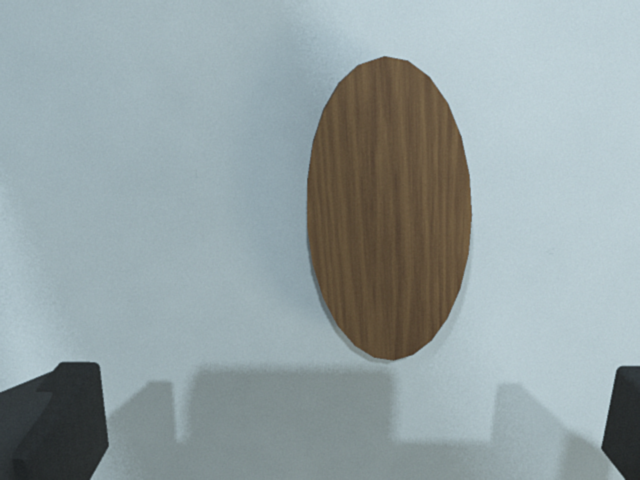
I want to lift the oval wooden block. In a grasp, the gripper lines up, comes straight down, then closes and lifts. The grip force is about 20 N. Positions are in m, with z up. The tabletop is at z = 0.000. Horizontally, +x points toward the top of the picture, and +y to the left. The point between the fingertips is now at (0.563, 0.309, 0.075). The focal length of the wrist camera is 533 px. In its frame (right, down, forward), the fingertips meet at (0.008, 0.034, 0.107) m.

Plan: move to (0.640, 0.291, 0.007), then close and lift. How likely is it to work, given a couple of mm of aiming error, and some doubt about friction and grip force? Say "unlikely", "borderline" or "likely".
unlikely

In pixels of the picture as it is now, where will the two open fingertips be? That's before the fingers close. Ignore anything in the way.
(229, 25) and (585, 32)

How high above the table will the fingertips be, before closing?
0.007 m

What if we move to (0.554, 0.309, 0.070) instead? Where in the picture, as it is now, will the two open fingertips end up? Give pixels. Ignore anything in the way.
(118, 428) and (589, 430)

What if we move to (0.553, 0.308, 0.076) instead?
(113, 449) and (608, 451)

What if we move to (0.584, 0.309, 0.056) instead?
(126, 272) and (577, 277)

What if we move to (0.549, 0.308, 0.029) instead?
(174, 354) and (520, 357)
